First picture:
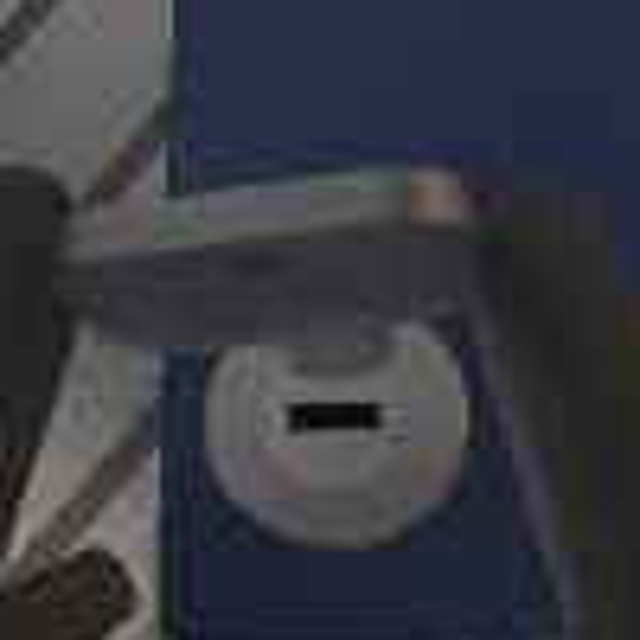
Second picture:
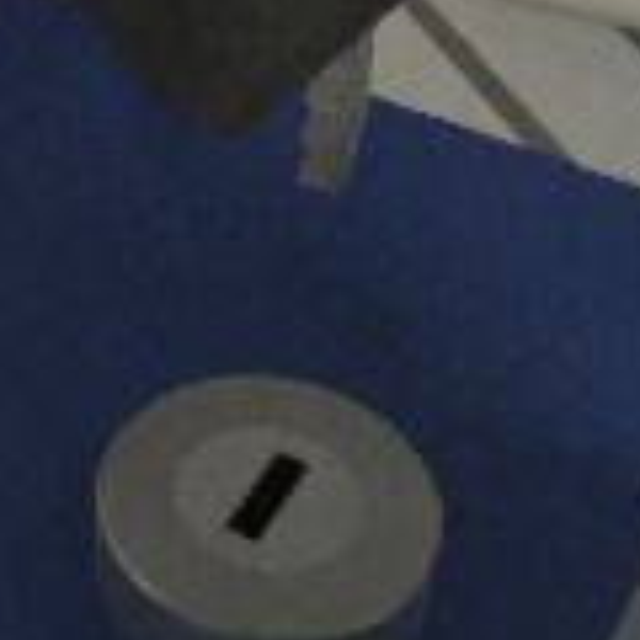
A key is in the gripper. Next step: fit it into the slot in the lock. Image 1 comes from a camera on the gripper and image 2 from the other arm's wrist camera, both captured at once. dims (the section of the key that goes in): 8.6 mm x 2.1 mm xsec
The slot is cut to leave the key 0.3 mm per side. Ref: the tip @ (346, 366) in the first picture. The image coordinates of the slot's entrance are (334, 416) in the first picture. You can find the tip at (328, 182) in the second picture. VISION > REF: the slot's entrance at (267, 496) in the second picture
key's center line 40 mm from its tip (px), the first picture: (251, 237)
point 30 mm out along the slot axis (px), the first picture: (299, 367)
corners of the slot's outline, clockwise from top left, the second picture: (278, 451), (310, 466), (256, 543), (224, 527)
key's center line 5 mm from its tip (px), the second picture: (332, 127)
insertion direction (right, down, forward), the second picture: [0.05, 0.76, 0.65]
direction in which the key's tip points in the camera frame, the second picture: [0.10, 0.74, 0.67]
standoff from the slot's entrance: 30 mm
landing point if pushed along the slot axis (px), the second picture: (289, 464)
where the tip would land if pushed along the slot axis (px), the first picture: (372, 415)
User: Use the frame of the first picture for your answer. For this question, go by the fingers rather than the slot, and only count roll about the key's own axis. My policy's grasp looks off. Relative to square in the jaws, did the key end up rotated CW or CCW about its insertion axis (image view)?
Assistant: CCW
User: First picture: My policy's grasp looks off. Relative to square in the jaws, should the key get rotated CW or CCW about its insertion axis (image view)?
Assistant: CW
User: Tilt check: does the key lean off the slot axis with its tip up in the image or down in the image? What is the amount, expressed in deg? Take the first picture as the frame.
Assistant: down, 1.6°
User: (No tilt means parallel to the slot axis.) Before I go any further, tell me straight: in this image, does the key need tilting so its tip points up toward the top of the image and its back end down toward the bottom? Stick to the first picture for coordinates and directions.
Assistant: Yes
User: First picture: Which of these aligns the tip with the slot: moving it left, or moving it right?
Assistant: left
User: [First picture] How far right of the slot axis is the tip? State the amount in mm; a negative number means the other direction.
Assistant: 4
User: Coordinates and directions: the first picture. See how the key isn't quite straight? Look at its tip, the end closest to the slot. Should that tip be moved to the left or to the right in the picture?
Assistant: Left
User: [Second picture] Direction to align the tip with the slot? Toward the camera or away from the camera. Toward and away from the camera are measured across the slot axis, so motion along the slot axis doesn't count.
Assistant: toward
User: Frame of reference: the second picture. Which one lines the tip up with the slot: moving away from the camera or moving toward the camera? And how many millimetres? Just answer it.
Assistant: toward, 4 mm
